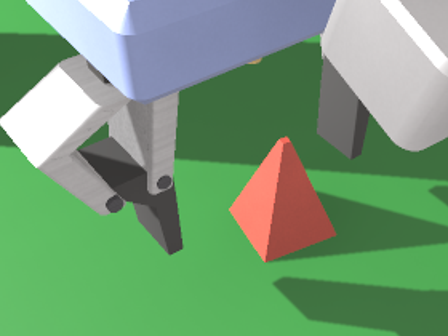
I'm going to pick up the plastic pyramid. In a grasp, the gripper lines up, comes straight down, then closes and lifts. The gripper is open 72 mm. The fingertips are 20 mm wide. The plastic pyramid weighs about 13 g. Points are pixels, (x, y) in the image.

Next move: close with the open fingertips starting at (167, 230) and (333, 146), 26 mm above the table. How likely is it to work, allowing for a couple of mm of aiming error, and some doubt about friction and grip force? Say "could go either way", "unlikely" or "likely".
likely
